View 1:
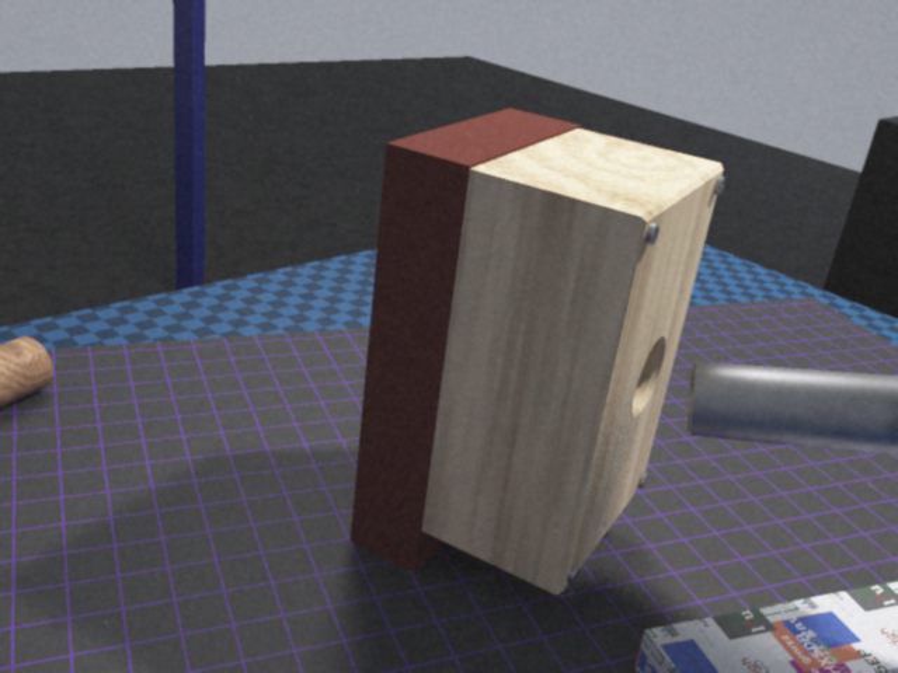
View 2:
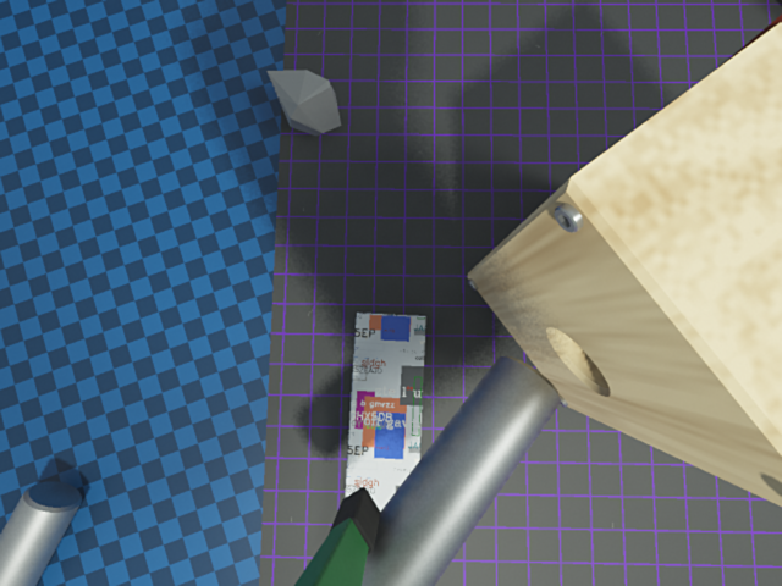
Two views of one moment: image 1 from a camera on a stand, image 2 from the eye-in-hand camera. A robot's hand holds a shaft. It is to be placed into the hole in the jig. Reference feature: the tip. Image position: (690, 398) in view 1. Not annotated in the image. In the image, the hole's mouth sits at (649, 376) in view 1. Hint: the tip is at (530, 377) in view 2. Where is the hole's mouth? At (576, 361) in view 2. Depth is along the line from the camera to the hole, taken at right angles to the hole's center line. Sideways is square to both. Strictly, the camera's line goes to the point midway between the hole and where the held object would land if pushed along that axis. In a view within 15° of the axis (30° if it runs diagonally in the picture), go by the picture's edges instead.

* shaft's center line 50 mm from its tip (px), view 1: (868, 413)
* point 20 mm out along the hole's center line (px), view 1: (711, 398)
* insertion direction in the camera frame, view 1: [-0.86, -0.32, 0.41]
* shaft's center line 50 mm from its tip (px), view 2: (430, 513)
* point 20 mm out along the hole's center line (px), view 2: (526, 399)
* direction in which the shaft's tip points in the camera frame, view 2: [0.65, -0.72, 0.26]
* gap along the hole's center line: 15 mm
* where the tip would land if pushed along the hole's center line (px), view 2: (566, 349)
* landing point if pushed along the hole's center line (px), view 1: (644, 381)
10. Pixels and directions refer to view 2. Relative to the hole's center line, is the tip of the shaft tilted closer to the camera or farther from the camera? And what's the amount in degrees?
farther, 7 degrees
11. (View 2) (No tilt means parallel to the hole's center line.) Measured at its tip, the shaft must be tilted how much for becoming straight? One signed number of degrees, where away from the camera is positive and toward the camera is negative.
-7°
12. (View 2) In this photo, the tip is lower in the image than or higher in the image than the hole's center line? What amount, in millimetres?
higher, 5 mm
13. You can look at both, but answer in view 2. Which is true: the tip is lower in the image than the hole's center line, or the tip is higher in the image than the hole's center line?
higher
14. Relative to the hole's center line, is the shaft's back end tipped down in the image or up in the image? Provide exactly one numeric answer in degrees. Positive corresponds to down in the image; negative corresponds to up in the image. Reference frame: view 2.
15
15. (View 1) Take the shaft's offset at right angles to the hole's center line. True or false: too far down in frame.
True
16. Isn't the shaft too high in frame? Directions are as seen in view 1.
No
